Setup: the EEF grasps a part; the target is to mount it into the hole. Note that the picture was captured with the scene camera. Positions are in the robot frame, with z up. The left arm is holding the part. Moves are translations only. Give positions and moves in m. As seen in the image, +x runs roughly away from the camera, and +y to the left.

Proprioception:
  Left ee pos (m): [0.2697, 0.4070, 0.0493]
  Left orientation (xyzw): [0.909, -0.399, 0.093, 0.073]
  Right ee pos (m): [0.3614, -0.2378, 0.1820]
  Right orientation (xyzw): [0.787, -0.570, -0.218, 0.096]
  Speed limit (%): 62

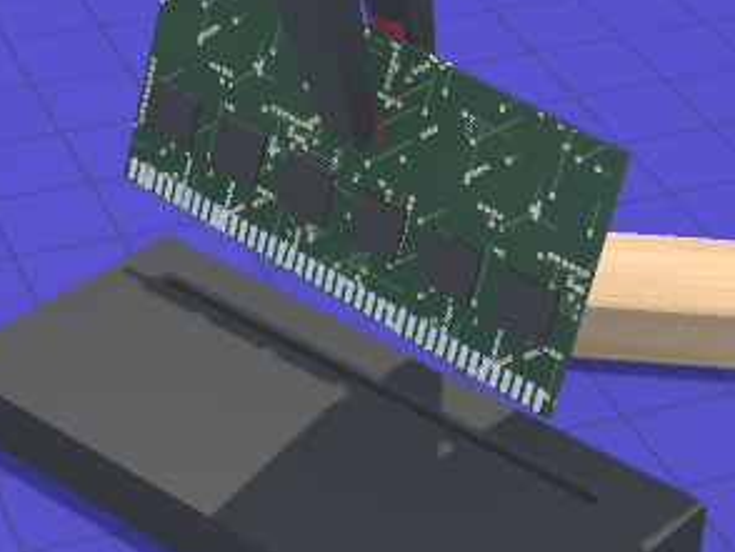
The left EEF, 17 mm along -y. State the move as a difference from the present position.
[0.0000, -0.0170, 0.0000]
